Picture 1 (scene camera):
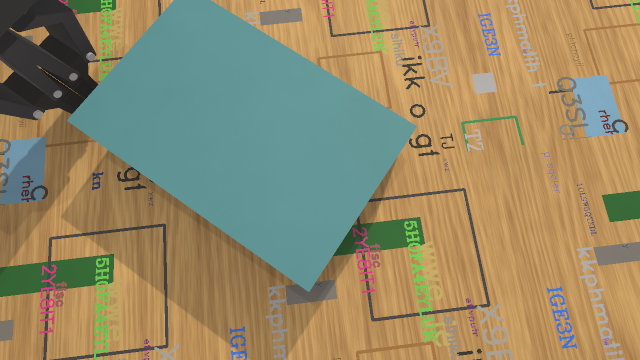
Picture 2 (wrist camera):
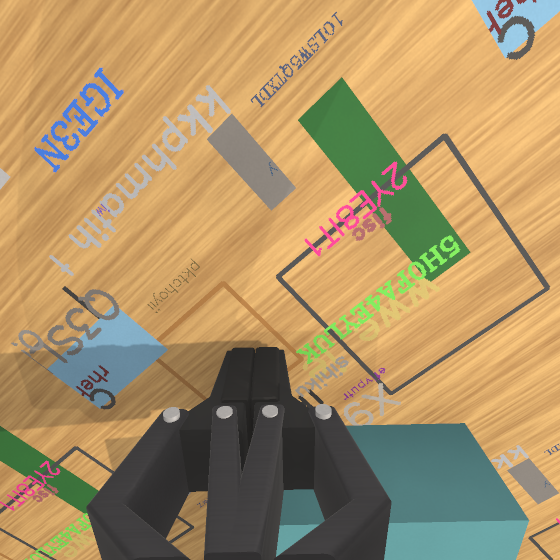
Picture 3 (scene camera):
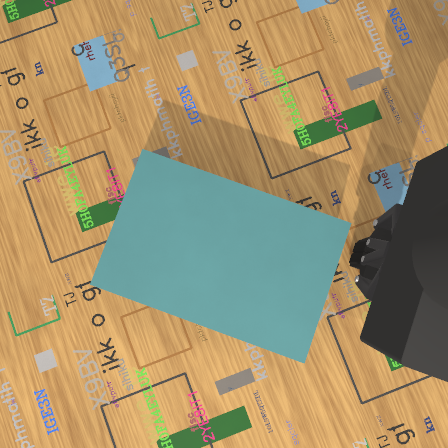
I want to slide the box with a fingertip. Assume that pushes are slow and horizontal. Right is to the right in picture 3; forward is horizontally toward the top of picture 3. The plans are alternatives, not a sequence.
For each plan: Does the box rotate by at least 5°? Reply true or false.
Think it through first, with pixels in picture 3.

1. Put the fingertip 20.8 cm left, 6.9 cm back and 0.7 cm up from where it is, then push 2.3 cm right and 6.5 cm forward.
Center of mass: (221, 254)
Path: (104, 347) to (136, 263)
Looking along the push, its line passes 6.1 cm left of the center of mass.
Pushing on the left turns it clockwise.
Answer: true

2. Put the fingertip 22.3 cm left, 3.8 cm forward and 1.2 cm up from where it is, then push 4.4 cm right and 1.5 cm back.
Center of mass: (221, 254)
Path: (87, 208) to (142, 227)
Looking along the push, its line passes 0.1 cm right of the center of mass.
That leaves almost no lever to turn it.
Answer: false

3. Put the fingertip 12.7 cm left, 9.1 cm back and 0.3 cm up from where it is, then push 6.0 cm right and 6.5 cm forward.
Center of mass: (221, 254)
Path: (209, 375) to (286, 290)
Looking along the push, its line passes 5.7 cm right of the center of mass.
Pushing on the right turns it counterclockwise.
Answer: true

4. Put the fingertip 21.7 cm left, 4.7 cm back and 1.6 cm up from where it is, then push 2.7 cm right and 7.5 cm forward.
Center of mass: (221, 254)
Path: (90, 320) to (127, 222)
Looking along the push, its line passes 7.7 cm left of the center of mass.
Pushing on the left turns it clockwise.
Answer: true

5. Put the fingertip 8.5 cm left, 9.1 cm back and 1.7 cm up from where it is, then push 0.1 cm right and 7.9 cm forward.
Center of mass: (221, 254)
Path: (264, 381) to (265, 273)
Looking along the push, its line passes 3.3 cm right of the center of mass.
Pushing on the right turns it counterclockwise.
Answer: true
